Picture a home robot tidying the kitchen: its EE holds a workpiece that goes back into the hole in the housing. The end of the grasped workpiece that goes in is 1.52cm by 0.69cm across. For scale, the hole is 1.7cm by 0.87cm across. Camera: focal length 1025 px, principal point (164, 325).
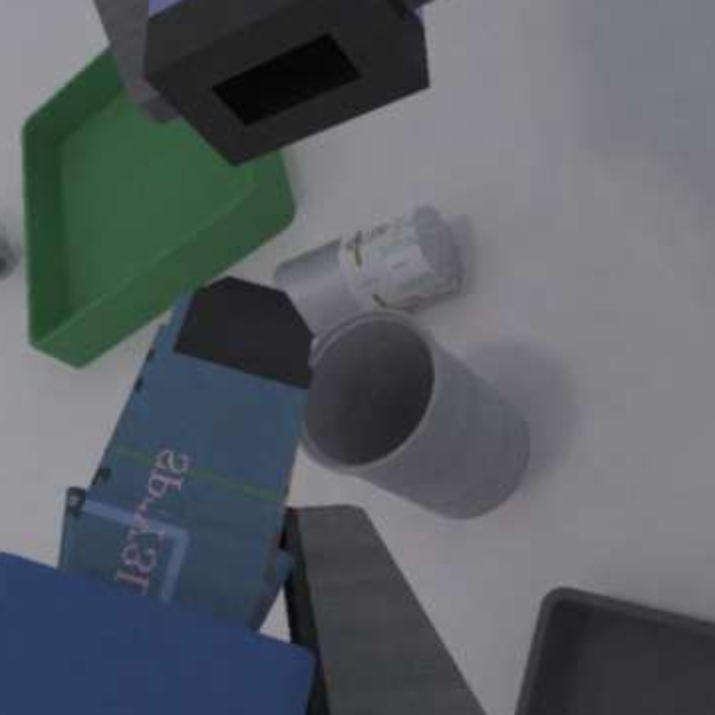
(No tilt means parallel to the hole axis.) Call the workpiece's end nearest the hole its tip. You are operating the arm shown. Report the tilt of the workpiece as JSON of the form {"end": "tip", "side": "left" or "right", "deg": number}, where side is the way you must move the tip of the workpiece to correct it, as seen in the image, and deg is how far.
{"end": "tip", "side": "left", "deg": 14}
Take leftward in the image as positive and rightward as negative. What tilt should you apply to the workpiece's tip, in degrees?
14°
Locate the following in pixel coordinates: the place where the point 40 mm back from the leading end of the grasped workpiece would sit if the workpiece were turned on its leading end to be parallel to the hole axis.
(248, 652)
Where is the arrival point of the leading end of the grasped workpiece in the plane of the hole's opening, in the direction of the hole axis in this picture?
(259, 95)
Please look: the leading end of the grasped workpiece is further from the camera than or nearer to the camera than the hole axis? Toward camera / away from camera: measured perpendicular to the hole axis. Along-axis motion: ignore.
further
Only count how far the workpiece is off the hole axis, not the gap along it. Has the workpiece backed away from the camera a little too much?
Yes
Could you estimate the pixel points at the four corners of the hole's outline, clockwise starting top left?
(209, 87), (328, 32), (362, 76), (246, 127)
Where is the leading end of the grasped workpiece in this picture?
(255, 290)
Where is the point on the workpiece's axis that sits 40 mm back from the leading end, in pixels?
(148, 634)
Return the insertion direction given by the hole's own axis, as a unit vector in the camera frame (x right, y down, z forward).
[0.06, -0.86, 0.51]
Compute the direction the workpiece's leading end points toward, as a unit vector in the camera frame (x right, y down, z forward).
[0.29, -0.83, 0.48]
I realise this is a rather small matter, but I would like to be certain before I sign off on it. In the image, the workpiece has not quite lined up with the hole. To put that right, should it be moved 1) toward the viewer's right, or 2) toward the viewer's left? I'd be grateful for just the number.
1
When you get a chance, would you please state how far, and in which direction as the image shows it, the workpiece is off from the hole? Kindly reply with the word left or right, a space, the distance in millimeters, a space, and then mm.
left 3.3 mm
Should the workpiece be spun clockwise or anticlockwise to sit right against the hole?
anticlockwise
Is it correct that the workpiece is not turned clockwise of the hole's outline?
No
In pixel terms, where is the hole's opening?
(285, 82)
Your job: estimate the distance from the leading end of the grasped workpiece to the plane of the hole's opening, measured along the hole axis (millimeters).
29.6 mm
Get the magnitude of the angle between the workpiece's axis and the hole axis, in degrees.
14°
